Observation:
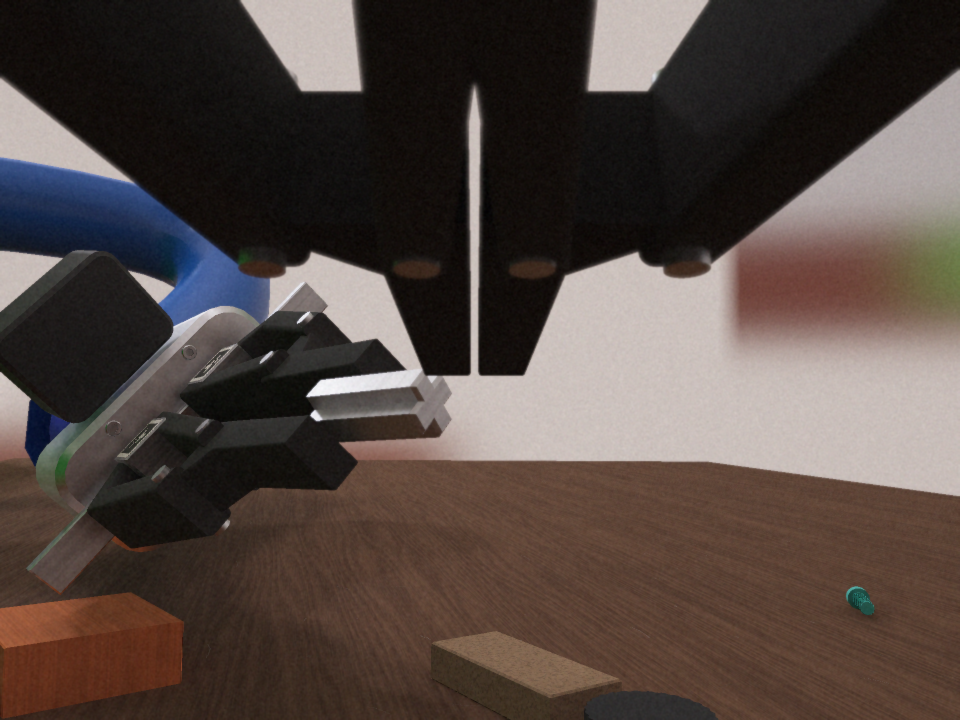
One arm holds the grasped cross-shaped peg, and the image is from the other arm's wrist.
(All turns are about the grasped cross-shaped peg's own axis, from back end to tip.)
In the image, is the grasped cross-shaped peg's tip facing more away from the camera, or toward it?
toward
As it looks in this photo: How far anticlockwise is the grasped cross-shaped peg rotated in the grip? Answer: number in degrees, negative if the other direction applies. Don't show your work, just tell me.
-8.4
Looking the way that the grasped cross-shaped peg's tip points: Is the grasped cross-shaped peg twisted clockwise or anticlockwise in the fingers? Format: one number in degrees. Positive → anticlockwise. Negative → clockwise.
8.4
